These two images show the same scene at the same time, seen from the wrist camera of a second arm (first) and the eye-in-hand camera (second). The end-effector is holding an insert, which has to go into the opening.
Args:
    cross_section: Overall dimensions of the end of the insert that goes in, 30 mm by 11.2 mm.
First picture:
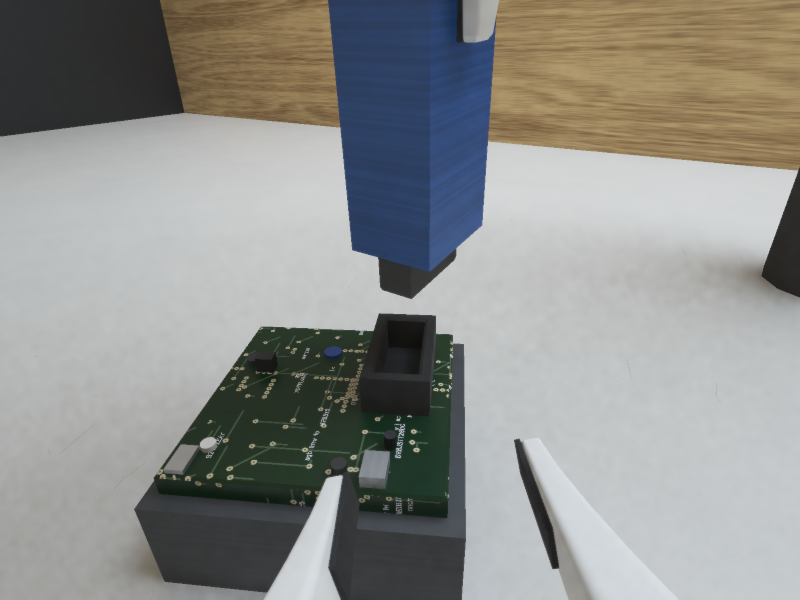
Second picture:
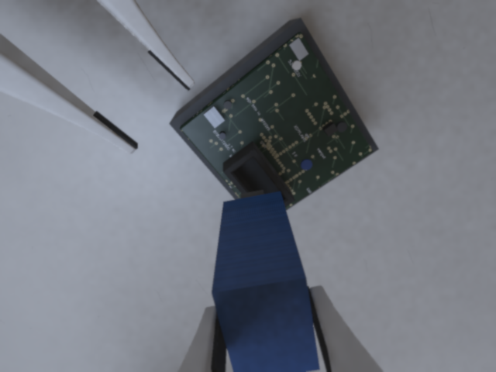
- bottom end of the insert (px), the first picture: (420, 274)
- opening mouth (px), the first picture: (401, 342)
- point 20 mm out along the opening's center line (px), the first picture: (400, 292)
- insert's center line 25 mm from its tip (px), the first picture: (419, 201)
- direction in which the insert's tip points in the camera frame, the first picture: [0.03, 0.84, 0.54]
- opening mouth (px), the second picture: (260, 186)
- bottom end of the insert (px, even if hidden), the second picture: (257, 217)
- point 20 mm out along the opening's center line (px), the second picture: (263, 202)
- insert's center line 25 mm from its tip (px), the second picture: (259, 242)
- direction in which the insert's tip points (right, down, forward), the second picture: [0.00, -0.36, 0.93]
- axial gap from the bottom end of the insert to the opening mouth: 26 mm
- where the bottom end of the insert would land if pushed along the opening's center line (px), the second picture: (253, 195)
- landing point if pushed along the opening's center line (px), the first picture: (420, 340)
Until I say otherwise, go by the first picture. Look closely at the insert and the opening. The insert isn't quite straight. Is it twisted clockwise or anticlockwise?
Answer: clockwise
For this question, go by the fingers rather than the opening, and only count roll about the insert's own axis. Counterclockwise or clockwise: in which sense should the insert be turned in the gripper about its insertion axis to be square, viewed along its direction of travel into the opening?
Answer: Counterclockwise
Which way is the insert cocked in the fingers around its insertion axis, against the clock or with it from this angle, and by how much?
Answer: With the clock, 2.3°
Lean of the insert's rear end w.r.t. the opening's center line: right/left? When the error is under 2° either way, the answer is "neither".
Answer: neither
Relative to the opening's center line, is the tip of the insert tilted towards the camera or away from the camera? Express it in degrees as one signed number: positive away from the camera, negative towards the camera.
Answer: +4.8
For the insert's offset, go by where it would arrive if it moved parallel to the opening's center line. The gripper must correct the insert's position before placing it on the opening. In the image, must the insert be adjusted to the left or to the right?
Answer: To the left
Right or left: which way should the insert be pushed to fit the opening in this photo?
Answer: It should be pushed to the left.
